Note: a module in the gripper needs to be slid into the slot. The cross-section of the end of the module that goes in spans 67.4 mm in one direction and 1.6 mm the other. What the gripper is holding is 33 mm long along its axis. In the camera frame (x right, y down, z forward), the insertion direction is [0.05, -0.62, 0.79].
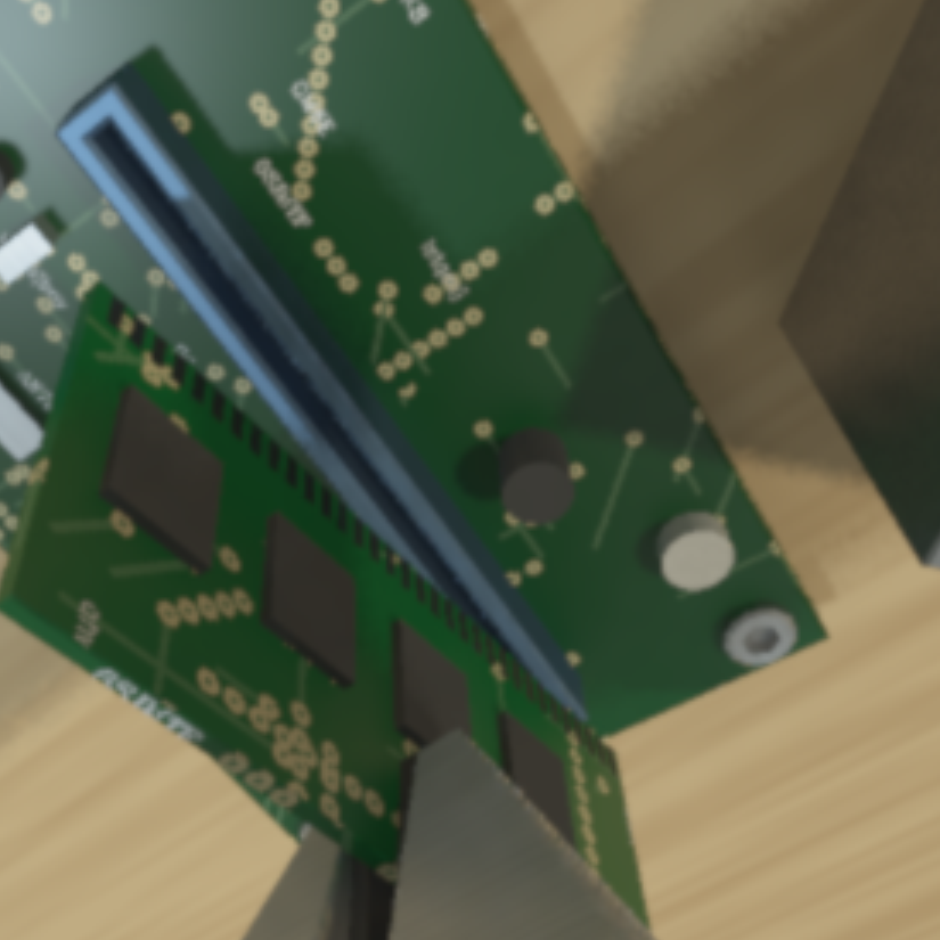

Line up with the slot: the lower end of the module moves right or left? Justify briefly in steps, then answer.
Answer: Leading end at (394, 559), slot at (360, 471)
Gap along the axis ≈ 6.5 mm
Pushed straight in, it lands at (395, 519)
Its miss has a component of 36.7 px right
Scale that way ≈ 11.41 px/mm
Offset = 36.7 / 11.41 = 3.2 mm
So: left
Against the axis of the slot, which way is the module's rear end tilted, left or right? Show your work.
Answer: Leading end at (394, 559)
20 mm back along its center line: (402, 738)
If it were straight, that would be at (392, 711)
The difference has a component of 11.1 px right
At about 13.76 px/mm, that's 11.1 / 13.76 = 0.8 mm
Its rear end leans asin(0.8 / 20) = 2° that way, so its leading end points left
So: right
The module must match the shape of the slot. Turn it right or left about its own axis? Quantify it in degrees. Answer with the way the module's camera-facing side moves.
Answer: right, 6 degrees
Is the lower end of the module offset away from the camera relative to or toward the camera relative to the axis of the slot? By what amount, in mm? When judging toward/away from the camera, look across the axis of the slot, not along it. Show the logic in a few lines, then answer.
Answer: Leading end at (394, 559), slot at (360, 471)
Gap along the axis ≈ 6.5 mm
Pushed straight in, it lands at (395, 519)
Its miss has a component of 47.1 px away from the camera
Scale that way ≈ 9.95 px/mm
Offset = 47.1 / 9.95 = 4.7 mm
So: away, 4.7 mm
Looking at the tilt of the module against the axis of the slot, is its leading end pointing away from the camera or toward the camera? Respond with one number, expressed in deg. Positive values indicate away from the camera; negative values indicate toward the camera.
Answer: -8
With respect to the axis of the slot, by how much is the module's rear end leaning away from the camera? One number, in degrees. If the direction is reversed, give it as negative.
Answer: 8
